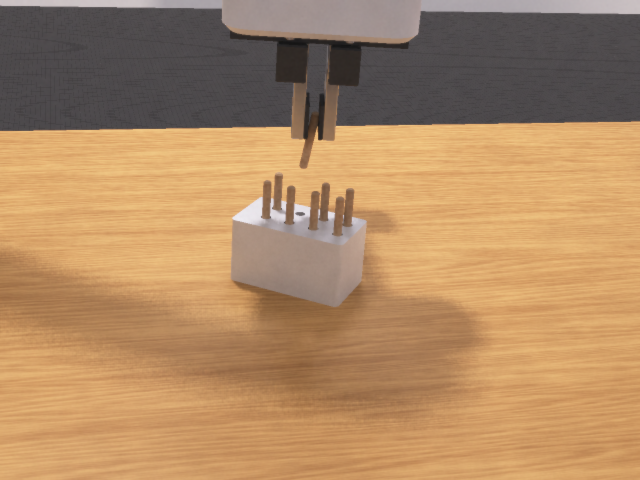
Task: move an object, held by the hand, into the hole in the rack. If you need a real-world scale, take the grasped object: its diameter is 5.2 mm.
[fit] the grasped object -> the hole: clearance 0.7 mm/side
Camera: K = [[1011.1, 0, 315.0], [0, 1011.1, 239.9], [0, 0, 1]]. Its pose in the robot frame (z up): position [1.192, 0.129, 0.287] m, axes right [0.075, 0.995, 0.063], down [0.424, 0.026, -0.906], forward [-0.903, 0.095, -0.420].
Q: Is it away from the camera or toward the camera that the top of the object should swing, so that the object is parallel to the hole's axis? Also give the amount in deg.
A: Away, 3 deg
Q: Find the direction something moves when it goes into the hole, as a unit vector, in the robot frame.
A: [0.00, 0.00, -1.00]
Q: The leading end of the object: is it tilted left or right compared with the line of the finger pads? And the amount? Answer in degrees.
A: Left, 9 deg
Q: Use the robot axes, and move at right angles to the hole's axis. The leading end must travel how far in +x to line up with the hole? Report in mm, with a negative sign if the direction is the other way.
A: 0.2
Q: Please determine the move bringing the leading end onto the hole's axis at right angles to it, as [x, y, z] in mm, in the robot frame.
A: [0.2, 0.0, 0.0]
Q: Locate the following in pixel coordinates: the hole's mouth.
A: (300, 213)
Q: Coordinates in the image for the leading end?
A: (302, 167)
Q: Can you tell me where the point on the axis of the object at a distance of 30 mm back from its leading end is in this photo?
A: (313, 124)
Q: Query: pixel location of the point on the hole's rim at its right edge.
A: (305, 214)
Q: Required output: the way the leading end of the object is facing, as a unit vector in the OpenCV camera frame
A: [-0.22, 0.86, 0.47]
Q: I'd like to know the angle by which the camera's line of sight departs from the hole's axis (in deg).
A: 67 deg
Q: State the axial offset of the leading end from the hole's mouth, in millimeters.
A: 31.4 mm
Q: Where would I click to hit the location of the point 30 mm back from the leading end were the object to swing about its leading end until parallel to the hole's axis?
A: (305, 121)
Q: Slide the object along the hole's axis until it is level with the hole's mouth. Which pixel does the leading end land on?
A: (300, 213)
